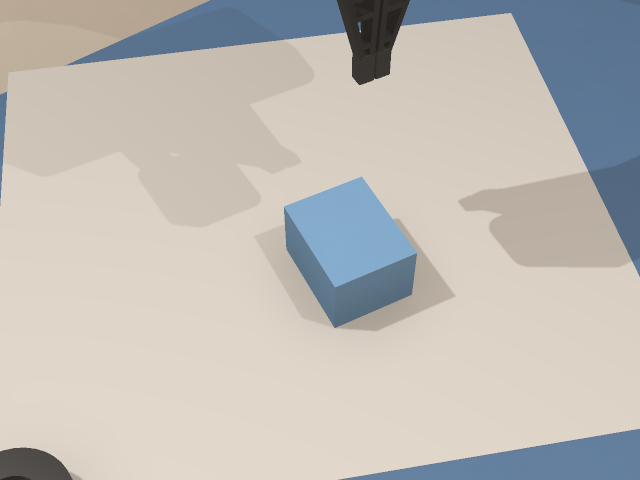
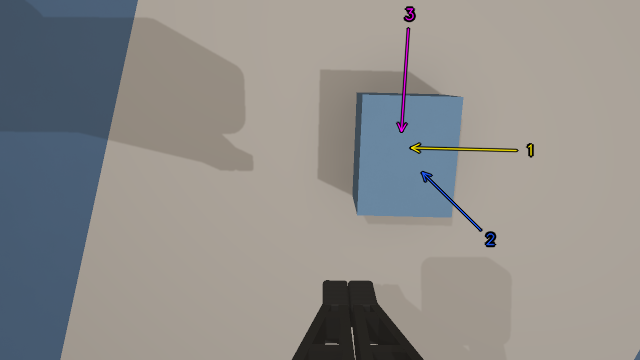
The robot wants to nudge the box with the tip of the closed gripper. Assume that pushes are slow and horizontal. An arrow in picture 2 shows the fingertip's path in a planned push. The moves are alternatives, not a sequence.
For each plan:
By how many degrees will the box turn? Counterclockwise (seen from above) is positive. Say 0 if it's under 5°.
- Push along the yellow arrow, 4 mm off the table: 0
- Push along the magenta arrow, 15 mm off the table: 0
